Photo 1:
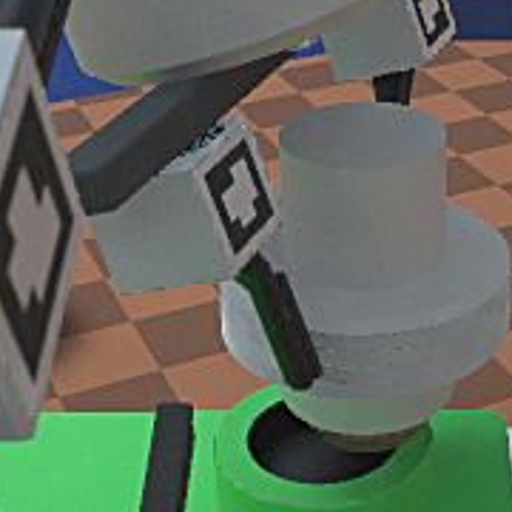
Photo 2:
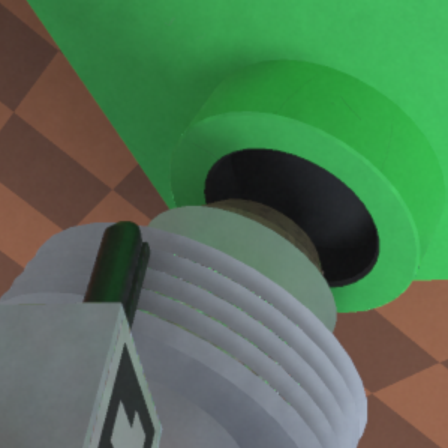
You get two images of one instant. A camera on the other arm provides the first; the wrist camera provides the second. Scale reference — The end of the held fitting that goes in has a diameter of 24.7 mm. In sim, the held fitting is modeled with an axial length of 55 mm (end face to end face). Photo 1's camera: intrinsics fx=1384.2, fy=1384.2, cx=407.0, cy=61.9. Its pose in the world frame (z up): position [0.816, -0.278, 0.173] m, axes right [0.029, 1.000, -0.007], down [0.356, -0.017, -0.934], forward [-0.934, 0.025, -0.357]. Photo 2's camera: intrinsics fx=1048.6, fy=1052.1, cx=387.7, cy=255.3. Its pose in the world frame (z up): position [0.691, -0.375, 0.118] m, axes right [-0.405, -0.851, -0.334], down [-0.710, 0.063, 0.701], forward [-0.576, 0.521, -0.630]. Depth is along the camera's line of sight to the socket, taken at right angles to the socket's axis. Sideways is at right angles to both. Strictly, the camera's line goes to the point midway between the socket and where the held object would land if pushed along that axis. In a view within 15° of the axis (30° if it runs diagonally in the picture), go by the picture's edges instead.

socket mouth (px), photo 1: (323, 435)
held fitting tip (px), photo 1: (368, 419)
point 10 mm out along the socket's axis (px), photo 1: (321, 386)
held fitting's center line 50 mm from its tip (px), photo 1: (363, 161)
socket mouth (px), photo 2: (290, 222)
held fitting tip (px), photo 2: (260, 247)
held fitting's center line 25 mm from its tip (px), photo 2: (181, 380)
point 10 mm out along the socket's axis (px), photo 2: (261, 273)
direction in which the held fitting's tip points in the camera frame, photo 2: [0.33, -0.70, 0.63]
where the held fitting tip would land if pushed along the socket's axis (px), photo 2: (260, 246)
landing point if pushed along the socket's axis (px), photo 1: (368, 420)

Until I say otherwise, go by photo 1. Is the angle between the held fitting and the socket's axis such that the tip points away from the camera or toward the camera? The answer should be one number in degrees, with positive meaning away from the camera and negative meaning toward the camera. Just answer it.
0

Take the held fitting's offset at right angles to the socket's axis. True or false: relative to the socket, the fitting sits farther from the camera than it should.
True

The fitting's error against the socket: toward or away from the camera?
Away

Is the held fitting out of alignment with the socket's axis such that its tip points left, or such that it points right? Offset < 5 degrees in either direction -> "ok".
ok

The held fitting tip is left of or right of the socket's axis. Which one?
right
